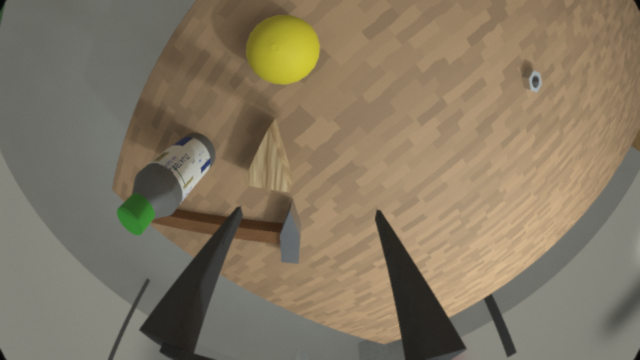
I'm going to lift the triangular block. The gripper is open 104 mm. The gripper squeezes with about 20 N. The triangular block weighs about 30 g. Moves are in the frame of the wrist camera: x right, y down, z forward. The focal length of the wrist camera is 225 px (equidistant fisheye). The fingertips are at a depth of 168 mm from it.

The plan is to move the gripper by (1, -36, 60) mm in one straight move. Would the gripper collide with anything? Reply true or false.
true

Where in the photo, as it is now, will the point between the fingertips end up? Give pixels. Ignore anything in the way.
(311, 169)

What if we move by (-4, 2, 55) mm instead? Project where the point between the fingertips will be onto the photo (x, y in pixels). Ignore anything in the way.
(306, 207)

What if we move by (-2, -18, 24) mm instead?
(306, 188)

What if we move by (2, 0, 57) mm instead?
(312, 205)

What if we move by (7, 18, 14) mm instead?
(317, 231)
